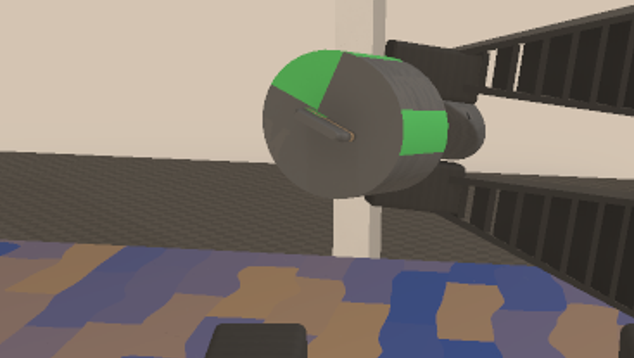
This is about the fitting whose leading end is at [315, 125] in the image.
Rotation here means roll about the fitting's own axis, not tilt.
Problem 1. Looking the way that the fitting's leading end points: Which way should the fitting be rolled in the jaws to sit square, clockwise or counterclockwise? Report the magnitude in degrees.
clockwise, 18°
